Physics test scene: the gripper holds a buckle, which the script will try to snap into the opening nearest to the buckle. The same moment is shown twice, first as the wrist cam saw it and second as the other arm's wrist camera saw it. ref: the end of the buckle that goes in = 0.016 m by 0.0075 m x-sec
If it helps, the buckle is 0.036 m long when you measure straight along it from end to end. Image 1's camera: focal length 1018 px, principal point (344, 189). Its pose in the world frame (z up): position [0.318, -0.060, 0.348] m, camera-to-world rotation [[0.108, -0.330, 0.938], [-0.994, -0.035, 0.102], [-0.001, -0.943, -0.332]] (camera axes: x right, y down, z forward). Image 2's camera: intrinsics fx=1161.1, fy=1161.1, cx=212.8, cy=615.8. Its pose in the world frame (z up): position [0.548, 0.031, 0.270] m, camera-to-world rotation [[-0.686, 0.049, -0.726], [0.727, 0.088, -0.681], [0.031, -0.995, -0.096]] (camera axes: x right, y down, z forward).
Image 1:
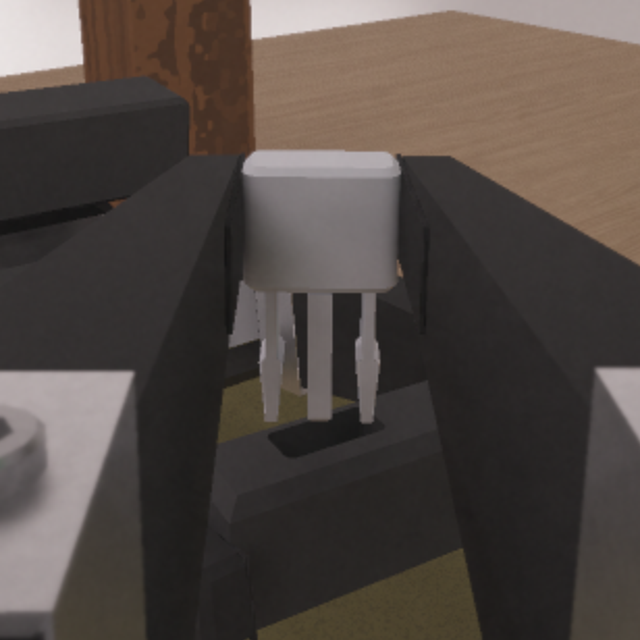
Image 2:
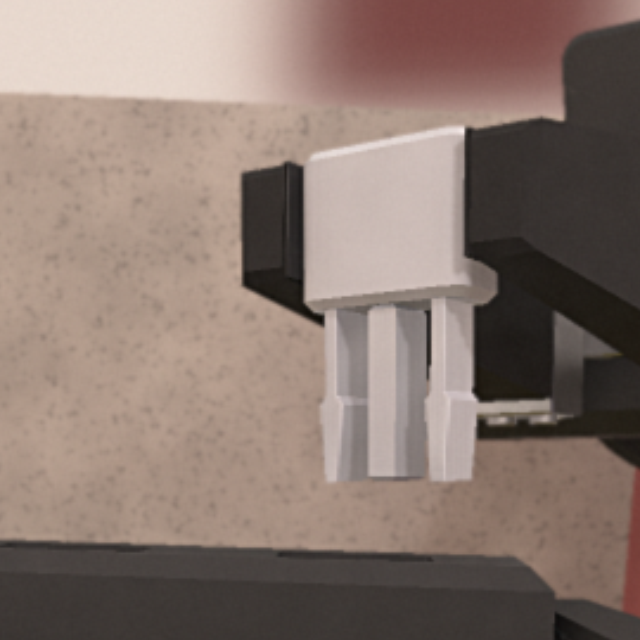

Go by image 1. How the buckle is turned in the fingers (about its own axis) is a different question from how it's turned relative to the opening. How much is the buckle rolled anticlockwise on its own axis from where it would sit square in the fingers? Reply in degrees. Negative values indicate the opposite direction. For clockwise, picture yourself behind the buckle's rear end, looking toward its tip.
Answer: -2
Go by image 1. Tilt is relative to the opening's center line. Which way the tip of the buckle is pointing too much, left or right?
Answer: It points too much to the left.
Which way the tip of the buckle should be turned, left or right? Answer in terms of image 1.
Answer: It should be turned to the right.
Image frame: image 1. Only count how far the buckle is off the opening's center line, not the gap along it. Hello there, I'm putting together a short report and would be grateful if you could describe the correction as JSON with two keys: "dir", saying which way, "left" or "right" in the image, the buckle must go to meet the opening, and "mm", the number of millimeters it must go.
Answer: {"dir": "right", "mm": 1}
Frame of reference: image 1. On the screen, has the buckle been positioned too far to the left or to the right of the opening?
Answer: It has been positioned too far to the left.
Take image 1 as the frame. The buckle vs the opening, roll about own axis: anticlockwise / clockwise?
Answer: clockwise
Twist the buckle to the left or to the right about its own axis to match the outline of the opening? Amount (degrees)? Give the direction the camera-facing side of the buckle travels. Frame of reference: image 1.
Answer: 29° right
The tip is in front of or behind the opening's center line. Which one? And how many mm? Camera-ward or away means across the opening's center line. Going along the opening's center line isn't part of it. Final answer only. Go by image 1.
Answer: 8 mm in front
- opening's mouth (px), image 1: (326, 431)
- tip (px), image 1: (319, 408)
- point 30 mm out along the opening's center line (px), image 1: (321, 240)
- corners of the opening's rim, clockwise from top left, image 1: (264, 434), (361, 405), (389, 428), (288, 460)
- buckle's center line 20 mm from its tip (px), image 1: (320, 272)
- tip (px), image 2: (397, 480)
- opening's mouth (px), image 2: (354, 556)
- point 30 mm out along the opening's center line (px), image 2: (365, 269)
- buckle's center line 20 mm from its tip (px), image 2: (398, 296)
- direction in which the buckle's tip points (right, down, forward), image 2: [0.02, 0.99, 0.13]
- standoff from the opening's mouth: 8 mm
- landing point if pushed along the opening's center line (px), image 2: (394, 553)
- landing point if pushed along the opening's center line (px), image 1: (320, 460)
